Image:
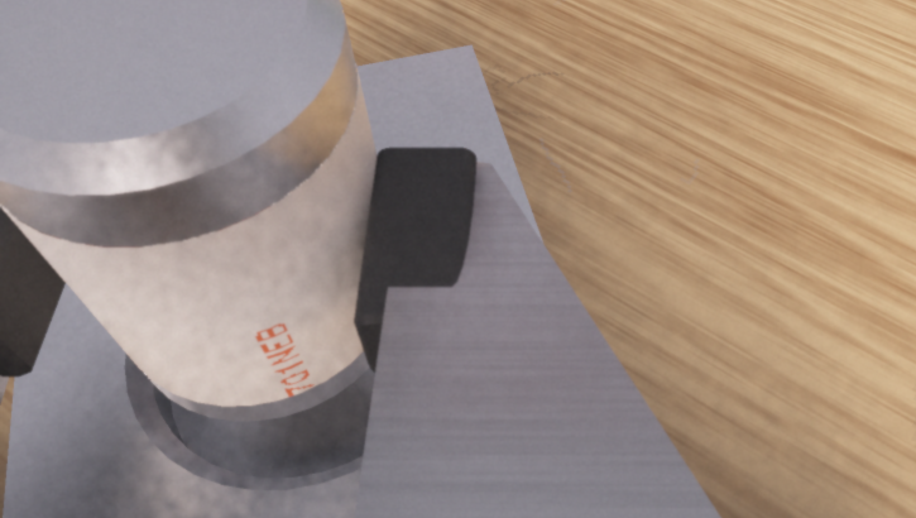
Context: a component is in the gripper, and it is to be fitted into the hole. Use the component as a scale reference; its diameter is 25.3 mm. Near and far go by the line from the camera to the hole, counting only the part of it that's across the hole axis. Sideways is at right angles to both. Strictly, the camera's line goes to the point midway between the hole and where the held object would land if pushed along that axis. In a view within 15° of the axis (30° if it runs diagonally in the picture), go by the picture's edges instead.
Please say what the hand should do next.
It's lined up and straight, so guide it straight in.
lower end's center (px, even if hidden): (276, 308)
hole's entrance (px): (297, 326)
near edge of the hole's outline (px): (357, 449)
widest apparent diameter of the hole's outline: 312 px
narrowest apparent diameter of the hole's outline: 250 px
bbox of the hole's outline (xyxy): [145, 210, 446, 469]
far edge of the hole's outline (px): (248, 224)
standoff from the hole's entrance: 3 mm
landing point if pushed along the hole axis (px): (283, 323)
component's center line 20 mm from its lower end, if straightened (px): (210, 173)
